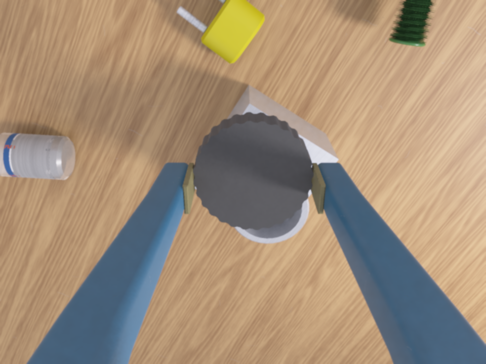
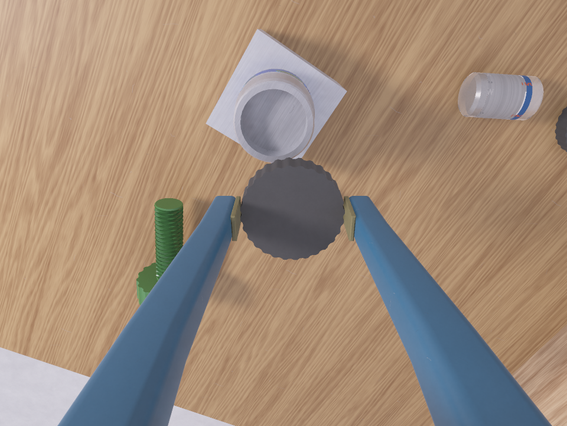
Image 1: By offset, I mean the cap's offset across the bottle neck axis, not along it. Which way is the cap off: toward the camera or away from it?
Toward the camera, 32.9 mm.
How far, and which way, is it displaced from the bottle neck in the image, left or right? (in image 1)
5.6 mm left
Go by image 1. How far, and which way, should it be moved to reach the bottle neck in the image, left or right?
5.6 mm right
